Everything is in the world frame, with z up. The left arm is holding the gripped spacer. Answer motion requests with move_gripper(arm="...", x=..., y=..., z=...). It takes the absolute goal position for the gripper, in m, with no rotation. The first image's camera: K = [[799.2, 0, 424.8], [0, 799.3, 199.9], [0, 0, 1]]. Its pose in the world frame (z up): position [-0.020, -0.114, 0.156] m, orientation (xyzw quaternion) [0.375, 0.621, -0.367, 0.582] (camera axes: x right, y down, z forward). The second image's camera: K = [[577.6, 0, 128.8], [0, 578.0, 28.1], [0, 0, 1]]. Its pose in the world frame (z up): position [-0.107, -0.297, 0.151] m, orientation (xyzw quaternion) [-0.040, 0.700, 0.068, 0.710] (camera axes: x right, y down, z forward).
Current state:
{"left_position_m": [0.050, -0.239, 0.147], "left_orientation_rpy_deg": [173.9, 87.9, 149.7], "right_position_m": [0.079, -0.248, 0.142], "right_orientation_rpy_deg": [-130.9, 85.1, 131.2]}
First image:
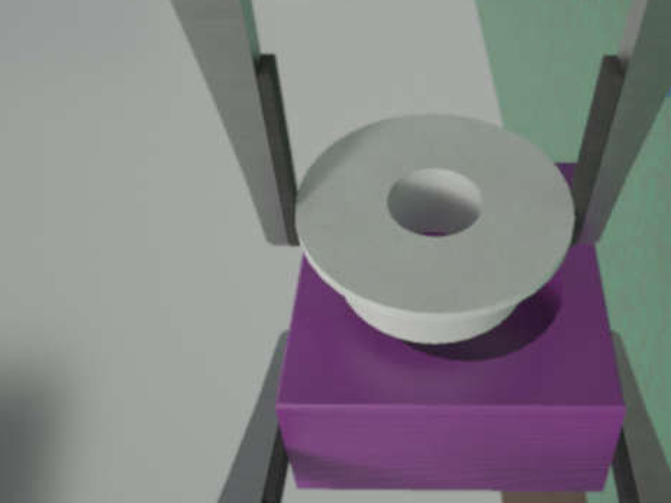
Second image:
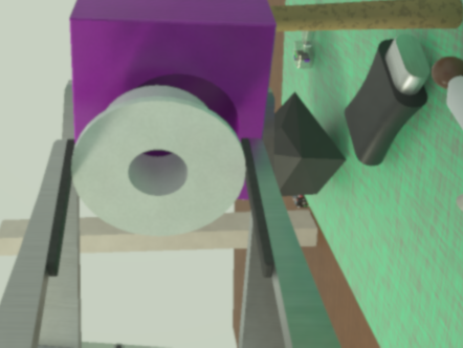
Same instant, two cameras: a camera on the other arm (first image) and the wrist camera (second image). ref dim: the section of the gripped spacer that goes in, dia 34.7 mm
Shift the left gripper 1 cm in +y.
move_gripper(arm="left", x=0.050, y=-0.229, z=0.147)

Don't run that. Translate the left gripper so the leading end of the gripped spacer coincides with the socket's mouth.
move_gripper(arm="left", x=0.054, y=-0.240, z=0.141)
